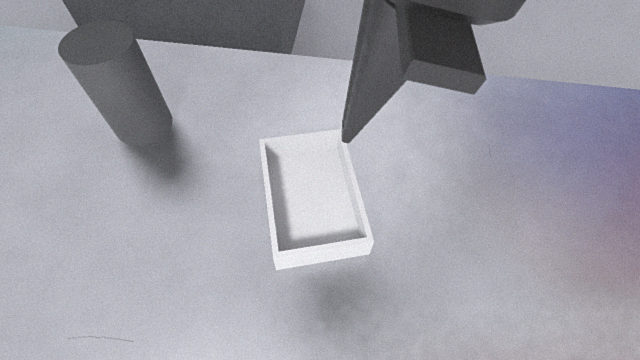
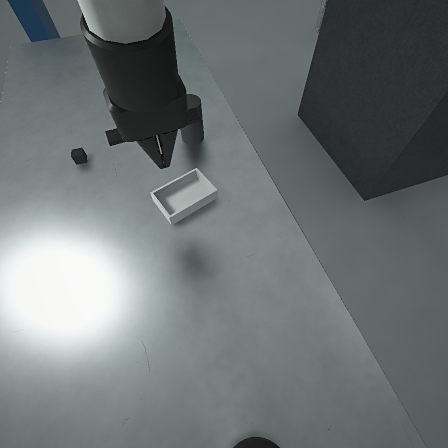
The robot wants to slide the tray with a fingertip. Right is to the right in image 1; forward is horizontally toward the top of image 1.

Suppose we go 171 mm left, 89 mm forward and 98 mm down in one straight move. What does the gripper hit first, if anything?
The cylinder
